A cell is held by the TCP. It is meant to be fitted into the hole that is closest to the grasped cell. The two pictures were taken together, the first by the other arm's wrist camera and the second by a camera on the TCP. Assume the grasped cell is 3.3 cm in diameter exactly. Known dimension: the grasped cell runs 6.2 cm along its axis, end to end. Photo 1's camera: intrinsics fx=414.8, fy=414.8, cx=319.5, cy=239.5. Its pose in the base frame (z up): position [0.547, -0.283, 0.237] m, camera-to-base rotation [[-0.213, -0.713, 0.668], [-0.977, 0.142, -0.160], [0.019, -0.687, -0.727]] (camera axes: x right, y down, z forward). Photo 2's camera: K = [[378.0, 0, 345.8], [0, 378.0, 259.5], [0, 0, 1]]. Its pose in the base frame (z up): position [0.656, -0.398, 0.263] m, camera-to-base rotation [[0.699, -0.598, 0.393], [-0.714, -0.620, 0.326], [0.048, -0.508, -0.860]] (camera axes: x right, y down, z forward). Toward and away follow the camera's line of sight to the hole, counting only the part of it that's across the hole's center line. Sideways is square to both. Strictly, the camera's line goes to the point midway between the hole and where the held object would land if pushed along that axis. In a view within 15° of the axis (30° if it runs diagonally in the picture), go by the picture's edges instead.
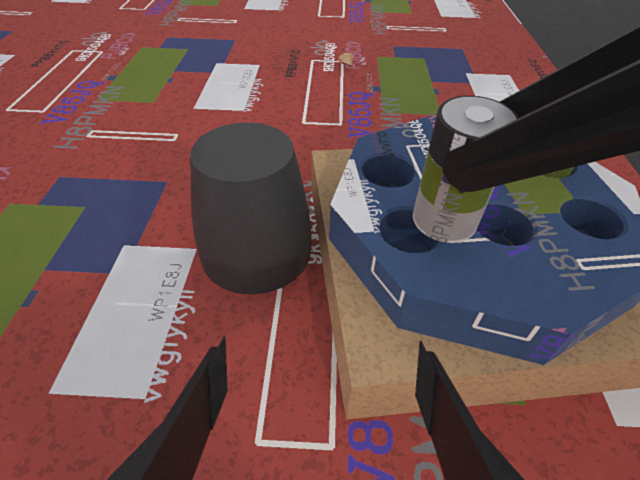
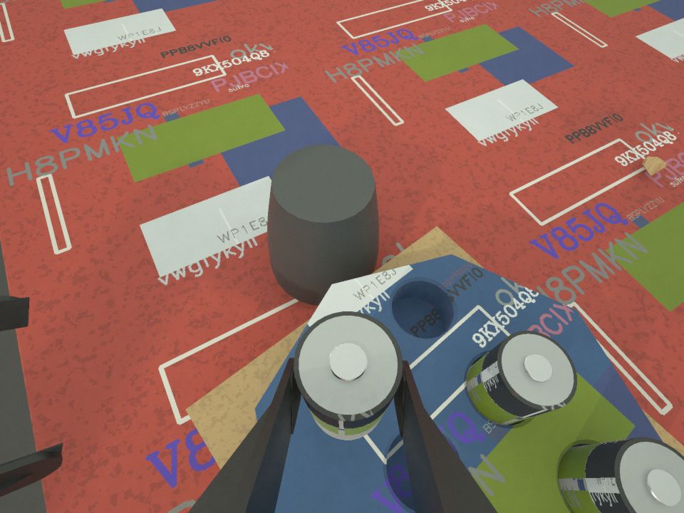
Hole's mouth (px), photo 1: (410, 228)
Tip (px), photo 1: (444, 219)
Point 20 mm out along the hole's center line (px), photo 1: (417, 201)
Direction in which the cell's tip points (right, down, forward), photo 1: [0.00, 0.65, 0.76]
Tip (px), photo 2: (347, 398)
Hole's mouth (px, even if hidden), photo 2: (346, 370)
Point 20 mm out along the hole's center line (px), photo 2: (348, 359)
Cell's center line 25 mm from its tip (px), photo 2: (347, 386)
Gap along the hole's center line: 0.0165 m
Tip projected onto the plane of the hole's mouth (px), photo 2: (345, 405)
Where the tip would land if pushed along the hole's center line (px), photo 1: (437, 240)
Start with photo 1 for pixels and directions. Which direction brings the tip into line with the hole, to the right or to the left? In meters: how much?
0.0159 m left
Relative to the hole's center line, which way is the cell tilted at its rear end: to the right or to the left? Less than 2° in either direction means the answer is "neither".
neither
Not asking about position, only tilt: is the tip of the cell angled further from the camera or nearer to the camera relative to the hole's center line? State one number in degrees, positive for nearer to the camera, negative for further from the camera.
-3
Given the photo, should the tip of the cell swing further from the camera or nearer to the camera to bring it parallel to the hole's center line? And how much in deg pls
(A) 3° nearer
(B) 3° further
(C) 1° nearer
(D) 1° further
A
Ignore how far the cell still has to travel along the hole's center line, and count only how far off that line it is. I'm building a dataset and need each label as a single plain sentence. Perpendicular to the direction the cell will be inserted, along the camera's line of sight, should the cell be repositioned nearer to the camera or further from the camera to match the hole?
It should be repositioned further from the camera.
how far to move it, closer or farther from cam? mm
farther, 4.1 mm
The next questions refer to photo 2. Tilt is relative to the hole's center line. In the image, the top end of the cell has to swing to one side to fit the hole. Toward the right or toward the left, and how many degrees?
Toward the right, 3°
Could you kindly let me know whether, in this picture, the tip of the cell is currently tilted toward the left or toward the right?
The tip is tilted toward the right.
